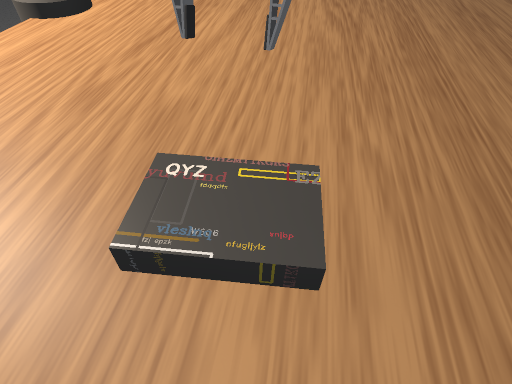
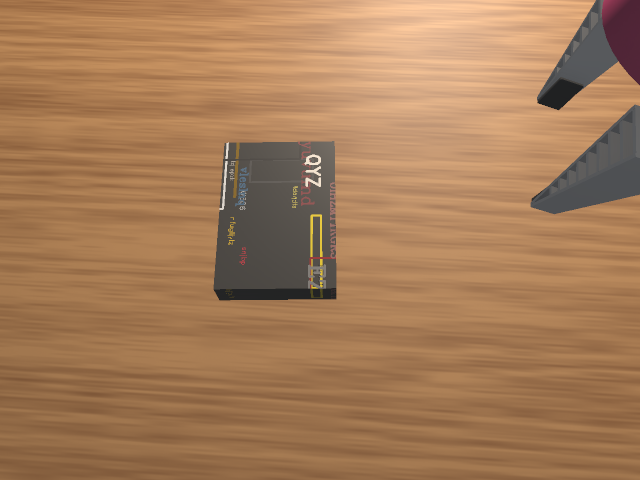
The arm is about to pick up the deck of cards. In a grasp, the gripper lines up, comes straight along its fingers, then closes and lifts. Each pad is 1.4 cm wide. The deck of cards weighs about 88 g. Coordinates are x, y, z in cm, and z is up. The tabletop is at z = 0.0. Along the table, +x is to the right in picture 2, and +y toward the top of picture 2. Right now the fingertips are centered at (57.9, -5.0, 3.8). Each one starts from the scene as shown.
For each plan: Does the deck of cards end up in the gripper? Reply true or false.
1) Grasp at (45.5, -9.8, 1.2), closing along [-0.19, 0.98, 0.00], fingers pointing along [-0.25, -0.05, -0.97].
false
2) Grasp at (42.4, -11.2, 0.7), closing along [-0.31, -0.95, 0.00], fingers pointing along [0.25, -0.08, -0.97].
false
